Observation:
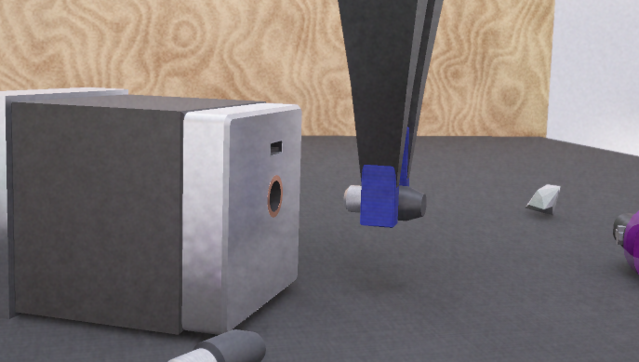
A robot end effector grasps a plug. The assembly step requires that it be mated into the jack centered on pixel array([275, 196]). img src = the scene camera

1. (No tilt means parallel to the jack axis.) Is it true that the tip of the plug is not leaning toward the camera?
Yes
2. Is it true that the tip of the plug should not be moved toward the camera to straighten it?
No
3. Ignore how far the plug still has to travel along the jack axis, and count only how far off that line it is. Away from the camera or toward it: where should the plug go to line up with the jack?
Toward it
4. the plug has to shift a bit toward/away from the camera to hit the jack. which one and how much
toward, 43.0 mm
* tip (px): (346, 198)
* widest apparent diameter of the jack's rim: 32 px
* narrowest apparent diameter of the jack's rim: 11 px
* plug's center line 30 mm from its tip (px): (413, 204)
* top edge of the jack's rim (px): (276, 180)
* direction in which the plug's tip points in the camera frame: [-0.94, -0.07, 0.33]
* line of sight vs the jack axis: 70°
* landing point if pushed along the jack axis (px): (309, 195)
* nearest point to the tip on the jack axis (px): (317, 199)
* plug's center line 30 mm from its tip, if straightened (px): (414, 203)
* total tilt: 4°
